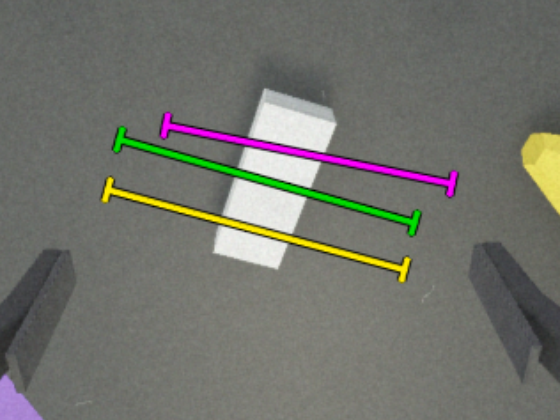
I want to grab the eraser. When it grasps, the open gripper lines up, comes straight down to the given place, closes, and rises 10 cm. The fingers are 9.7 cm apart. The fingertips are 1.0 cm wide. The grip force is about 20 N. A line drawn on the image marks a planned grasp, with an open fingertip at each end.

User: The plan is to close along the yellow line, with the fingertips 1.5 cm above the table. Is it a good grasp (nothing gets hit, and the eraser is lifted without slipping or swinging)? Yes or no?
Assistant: No
